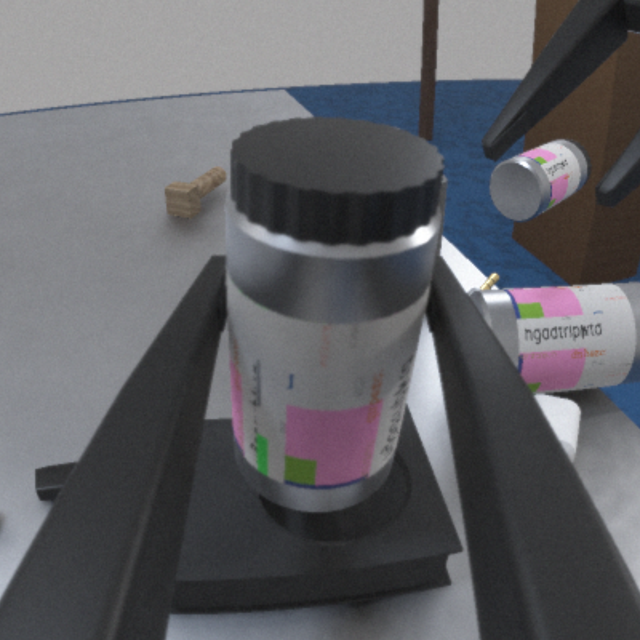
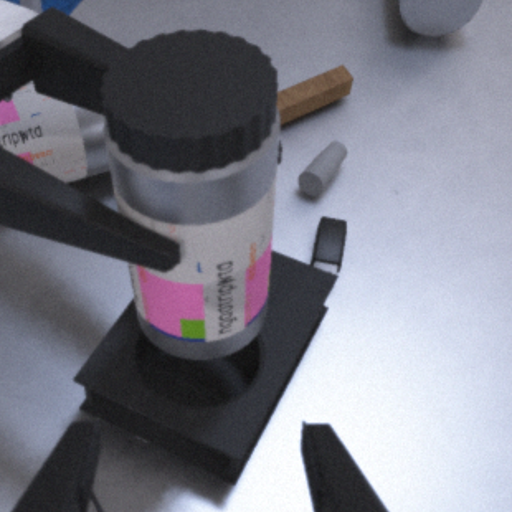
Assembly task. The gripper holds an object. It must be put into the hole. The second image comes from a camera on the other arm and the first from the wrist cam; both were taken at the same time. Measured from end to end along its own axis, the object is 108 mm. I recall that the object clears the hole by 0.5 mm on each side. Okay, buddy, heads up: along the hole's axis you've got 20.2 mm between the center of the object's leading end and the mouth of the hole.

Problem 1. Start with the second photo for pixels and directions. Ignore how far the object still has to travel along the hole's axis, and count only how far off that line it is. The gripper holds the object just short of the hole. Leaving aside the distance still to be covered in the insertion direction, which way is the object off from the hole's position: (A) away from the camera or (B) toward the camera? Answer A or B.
A

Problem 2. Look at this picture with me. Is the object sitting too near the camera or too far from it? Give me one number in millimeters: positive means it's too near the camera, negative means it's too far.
-7.4 mm

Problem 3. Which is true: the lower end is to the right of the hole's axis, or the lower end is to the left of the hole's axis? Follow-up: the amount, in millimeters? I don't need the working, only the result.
0.6 mm right

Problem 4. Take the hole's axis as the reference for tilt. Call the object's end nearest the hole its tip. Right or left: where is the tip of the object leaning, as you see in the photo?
right

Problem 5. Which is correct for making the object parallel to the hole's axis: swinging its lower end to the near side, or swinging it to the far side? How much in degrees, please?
1° to the near side

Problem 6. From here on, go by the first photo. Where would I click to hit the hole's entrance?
[332, 480]

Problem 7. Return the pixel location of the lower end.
[314, 451]

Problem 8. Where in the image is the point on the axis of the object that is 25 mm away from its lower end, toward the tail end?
[318, 401]

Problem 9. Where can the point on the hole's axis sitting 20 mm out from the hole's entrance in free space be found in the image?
[333, 444]

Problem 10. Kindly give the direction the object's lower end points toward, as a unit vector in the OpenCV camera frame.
[-0.05, 0.91, 0.42]

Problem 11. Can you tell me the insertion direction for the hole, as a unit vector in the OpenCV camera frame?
[0.01, 0.93, 0.37]

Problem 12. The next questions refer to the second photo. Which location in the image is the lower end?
[201, 308]

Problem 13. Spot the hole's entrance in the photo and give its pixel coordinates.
[197, 350]

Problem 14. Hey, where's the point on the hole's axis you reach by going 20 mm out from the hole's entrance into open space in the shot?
[199, 322]

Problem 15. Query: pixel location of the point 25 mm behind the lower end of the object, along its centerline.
[199, 268]

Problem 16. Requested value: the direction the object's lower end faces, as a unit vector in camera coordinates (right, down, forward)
[0.06, 0.56, 0.83]

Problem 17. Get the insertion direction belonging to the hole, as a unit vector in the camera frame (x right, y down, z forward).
[-0.02, 0.57, 0.82]

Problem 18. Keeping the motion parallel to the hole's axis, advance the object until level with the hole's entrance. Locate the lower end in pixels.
[200, 336]

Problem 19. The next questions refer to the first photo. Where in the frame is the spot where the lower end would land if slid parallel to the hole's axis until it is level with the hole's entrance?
[314, 487]

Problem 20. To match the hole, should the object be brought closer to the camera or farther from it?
Farther

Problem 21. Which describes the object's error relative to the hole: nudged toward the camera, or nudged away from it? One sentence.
It's nudged toward the camera.
